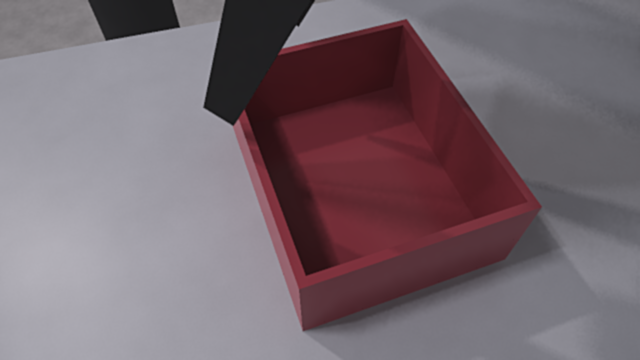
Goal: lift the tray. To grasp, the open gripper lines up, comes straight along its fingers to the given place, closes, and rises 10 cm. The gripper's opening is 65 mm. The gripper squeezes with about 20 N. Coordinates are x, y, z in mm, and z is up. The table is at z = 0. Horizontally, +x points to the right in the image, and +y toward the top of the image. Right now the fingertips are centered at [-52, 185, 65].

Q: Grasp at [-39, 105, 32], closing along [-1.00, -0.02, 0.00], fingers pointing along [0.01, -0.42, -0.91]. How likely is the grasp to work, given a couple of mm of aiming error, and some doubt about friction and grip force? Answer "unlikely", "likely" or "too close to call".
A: likely
